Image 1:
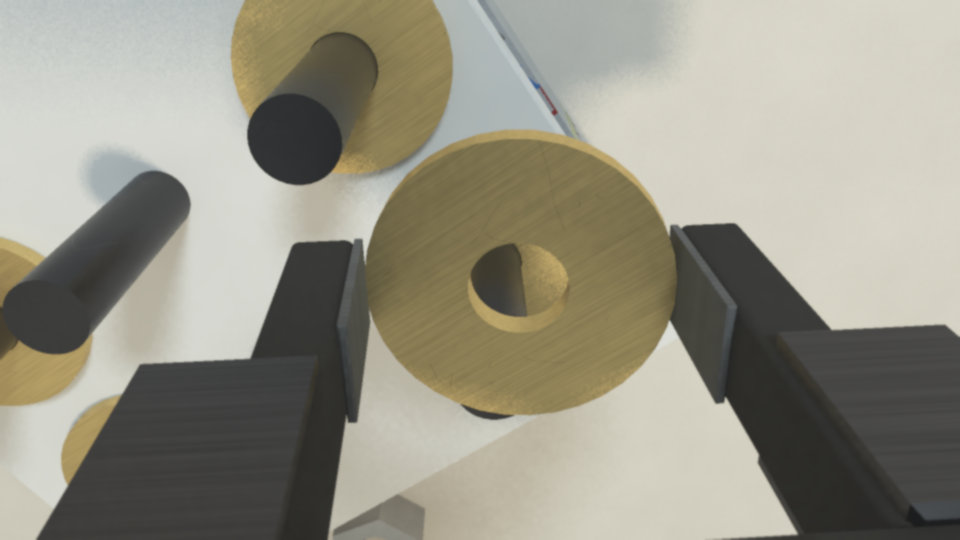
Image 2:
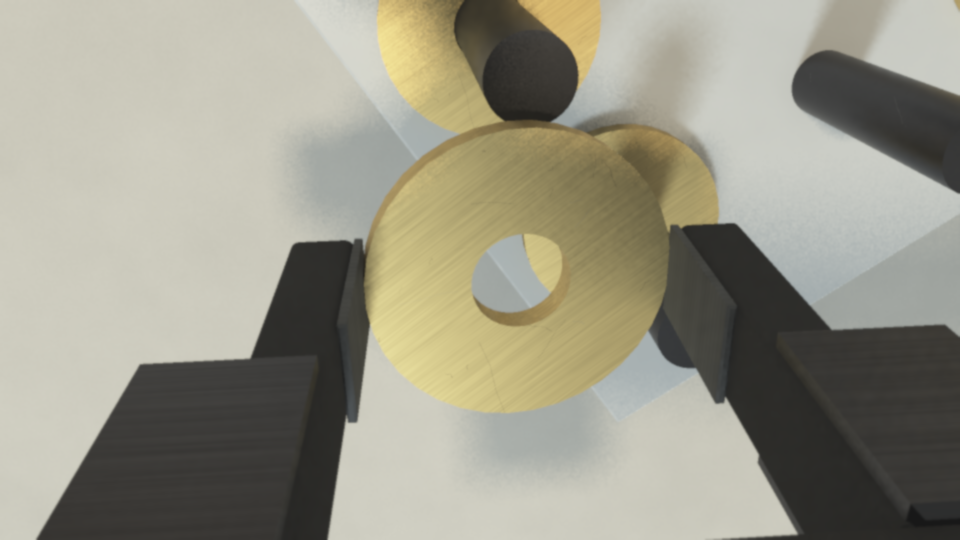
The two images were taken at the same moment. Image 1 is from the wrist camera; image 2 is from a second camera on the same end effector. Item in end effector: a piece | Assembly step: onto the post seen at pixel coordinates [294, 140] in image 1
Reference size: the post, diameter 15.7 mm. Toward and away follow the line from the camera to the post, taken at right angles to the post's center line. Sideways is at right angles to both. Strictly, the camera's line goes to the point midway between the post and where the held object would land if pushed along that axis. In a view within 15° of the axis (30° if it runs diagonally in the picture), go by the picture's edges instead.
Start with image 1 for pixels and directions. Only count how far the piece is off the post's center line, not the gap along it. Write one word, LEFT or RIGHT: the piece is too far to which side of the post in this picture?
RIGHT

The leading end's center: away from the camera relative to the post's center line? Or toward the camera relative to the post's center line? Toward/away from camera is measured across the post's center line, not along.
away

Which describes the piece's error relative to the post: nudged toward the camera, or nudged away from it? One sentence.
It's nudged away from the camera.

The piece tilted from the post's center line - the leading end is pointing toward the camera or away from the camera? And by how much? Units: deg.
toward, 1.6°

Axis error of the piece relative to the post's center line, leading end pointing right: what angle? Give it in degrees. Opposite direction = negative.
4.1

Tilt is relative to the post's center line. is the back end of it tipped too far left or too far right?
left
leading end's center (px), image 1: [519, 274]
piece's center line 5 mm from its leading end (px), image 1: [518, 288]
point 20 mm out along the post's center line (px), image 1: [267, 182]
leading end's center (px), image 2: [514, 268]
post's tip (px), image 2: [697, 333]
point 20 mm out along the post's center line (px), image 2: [739, 392]
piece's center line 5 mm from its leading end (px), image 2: [521, 281]
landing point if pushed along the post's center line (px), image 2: [506, 245]
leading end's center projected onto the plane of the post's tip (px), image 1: [516, 250]
